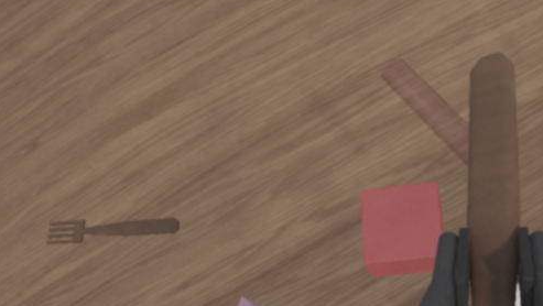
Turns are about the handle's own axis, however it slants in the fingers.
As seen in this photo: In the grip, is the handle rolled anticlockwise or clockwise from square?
Anticlockwise
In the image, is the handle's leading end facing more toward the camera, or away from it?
Away
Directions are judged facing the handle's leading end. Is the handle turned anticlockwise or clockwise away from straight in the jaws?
Clockwise
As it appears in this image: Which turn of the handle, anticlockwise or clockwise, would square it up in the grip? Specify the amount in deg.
Clockwise, 24°
